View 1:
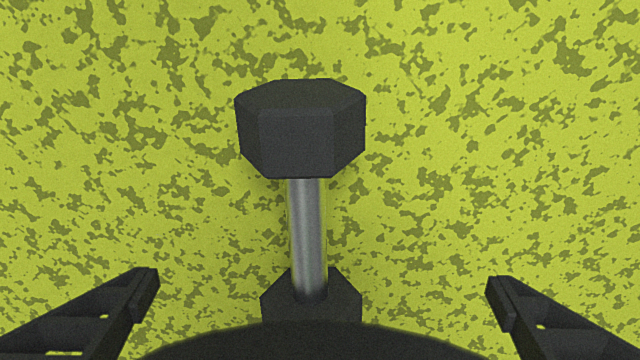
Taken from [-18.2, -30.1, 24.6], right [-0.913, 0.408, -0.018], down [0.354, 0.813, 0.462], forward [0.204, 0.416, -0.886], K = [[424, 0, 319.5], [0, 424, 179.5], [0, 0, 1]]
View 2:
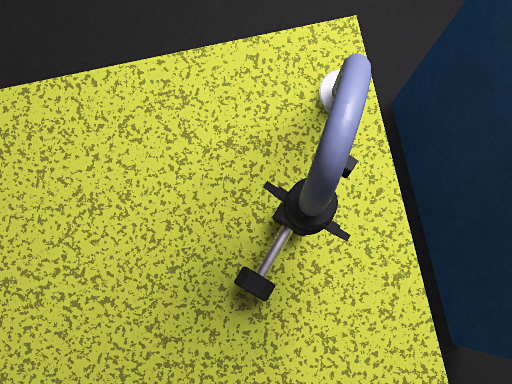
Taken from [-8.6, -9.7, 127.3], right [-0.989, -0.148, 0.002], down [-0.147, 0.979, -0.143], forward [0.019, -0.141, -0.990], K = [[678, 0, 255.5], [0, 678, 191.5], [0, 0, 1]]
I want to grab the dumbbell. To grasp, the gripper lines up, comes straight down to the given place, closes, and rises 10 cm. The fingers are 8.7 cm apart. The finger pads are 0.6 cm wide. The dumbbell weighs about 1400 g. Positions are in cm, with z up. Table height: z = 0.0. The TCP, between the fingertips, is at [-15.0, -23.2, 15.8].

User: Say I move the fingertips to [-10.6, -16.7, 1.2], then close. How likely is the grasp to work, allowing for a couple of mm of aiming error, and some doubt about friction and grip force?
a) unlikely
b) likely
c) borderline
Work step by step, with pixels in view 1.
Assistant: Open fingertips: [239, 220] and [371, 223]
Their height above the table: 1.2 cm
Way in: clear.
The fingers overlap it by 3.1 cm from their tips.
Width at the pads: 2.1 cm
Once gripped, the pads press on it about 25° from head-on.
Weight: about 1400 g
Center of mass: [306, 230], 0.6 cm horizontally from the middle of where it's gripped
The pads can hold that.
Answer: b

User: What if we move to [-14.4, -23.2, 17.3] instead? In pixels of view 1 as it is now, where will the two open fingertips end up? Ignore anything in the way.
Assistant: [119, 323] and [481, 332]

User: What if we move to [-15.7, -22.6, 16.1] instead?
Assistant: [191, 291] and [521, 299]

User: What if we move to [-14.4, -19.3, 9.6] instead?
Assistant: [249, 252] and [447, 257]

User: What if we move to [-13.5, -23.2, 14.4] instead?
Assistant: [135, 261] and [422, 267]

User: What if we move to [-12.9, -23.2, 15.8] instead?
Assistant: [98, 300] and [410, 308]

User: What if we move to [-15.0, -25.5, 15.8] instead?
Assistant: [108, 210] and [462, 218]
